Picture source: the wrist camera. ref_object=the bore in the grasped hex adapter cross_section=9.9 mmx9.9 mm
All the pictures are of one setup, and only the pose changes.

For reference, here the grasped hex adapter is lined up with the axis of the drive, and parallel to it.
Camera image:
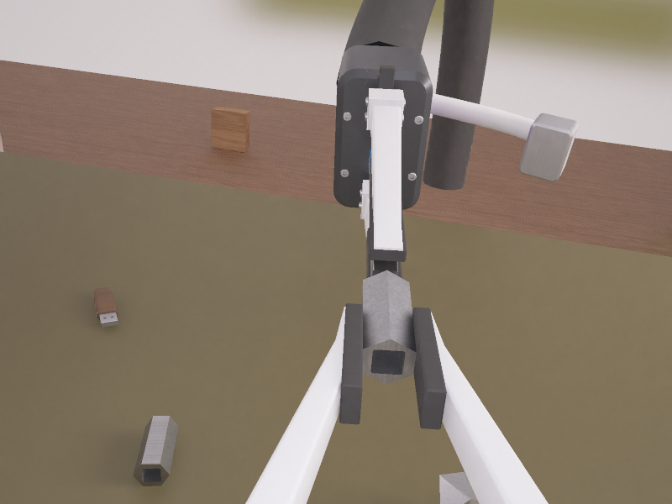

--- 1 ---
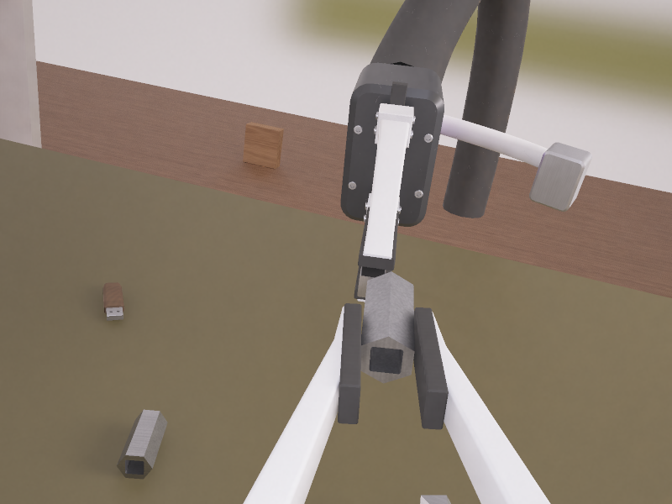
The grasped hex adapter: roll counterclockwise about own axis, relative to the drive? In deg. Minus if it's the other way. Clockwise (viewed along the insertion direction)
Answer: 3
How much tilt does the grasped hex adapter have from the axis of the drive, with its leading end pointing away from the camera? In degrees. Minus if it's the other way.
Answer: 0
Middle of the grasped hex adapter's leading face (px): x=389, y=293

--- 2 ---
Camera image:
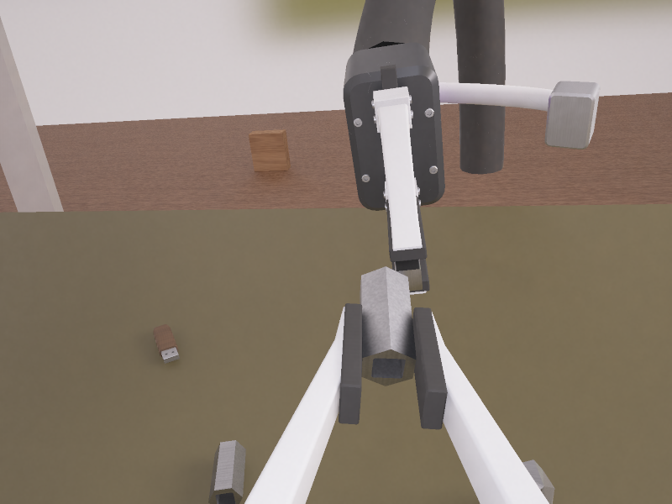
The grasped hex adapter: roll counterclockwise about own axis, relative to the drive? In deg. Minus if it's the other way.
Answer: -11
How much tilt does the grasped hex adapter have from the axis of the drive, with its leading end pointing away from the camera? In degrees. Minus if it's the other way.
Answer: -9
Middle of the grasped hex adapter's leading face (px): x=383, y=285

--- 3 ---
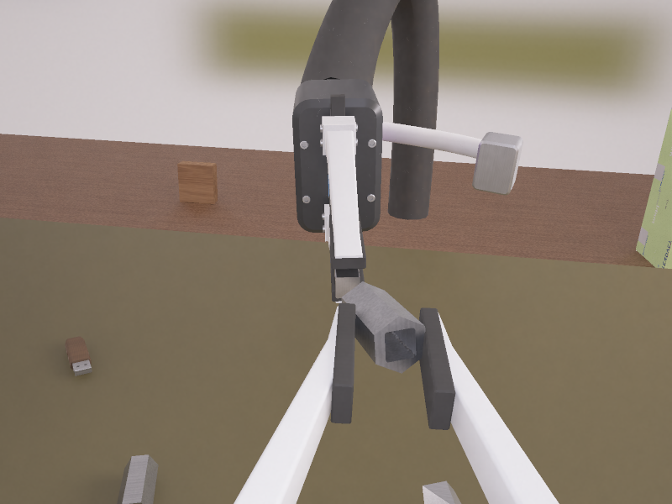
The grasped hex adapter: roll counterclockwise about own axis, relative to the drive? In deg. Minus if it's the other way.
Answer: 1
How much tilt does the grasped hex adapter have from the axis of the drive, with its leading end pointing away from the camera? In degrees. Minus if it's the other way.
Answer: 12
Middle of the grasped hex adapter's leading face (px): x=363, y=305

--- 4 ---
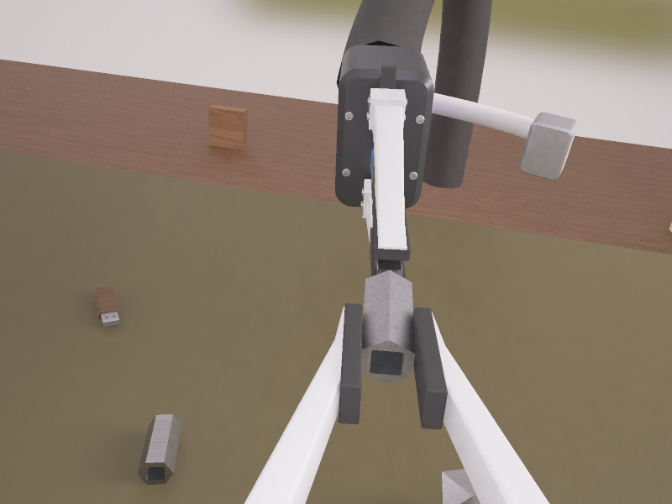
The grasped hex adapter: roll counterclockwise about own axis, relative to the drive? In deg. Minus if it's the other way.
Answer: 0
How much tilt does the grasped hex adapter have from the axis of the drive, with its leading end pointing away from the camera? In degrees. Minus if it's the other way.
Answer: 0
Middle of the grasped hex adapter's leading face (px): x=387, y=290

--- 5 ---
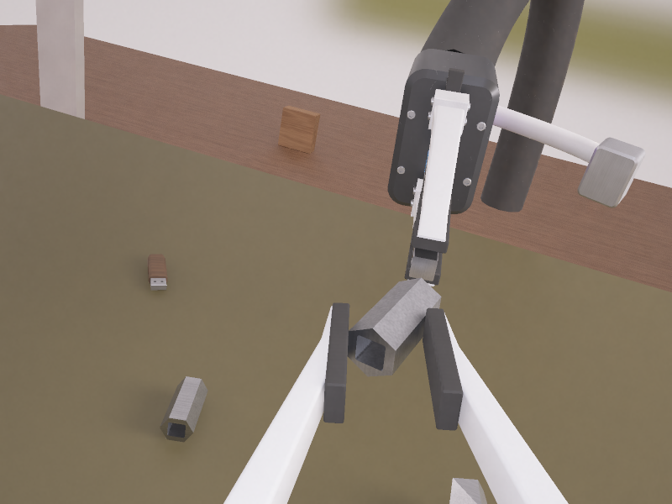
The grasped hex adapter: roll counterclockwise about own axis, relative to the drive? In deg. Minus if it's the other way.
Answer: 4
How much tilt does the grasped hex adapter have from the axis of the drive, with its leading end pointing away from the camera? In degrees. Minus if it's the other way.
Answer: 3
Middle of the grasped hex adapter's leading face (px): x=418, y=299

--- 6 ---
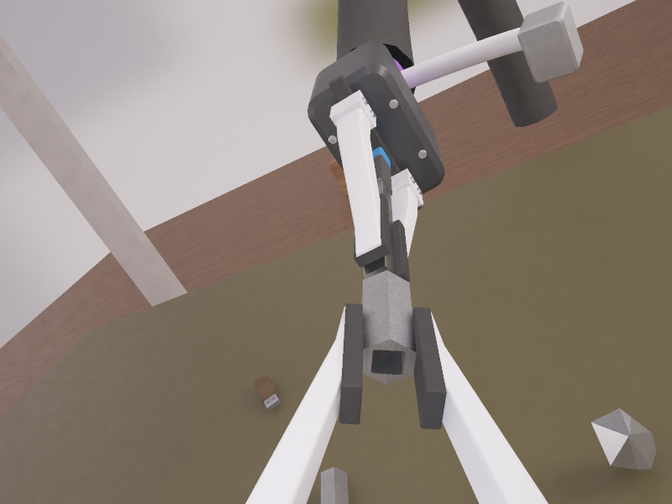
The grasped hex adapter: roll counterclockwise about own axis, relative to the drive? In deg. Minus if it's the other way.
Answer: -34
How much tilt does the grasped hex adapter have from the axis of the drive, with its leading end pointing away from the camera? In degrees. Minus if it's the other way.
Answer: 0
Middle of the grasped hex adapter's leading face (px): x=385, y=291

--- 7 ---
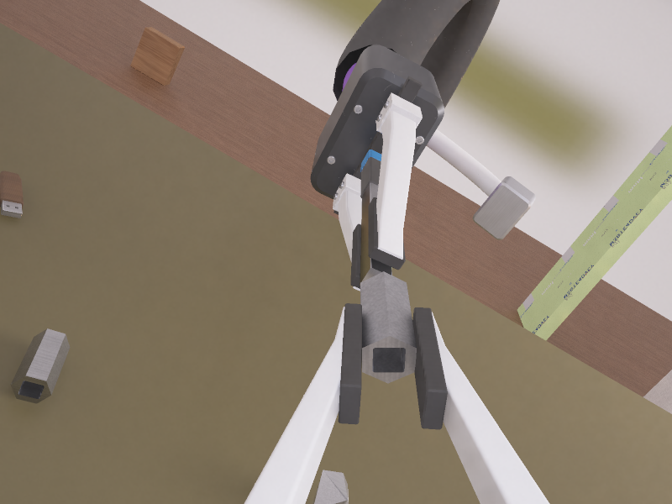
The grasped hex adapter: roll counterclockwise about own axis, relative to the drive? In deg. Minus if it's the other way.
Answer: 27
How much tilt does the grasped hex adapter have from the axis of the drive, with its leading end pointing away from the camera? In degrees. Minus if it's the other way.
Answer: 3
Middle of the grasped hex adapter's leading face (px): x=383, y=293
